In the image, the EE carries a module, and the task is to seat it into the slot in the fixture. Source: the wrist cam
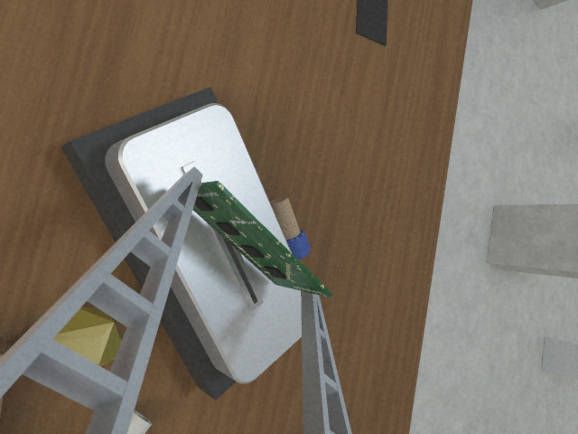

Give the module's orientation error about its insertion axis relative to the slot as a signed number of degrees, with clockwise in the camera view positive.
-22°
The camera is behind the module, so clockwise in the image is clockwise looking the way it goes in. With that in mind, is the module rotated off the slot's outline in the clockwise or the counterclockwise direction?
It's rotated off in the counterclockwise direction.
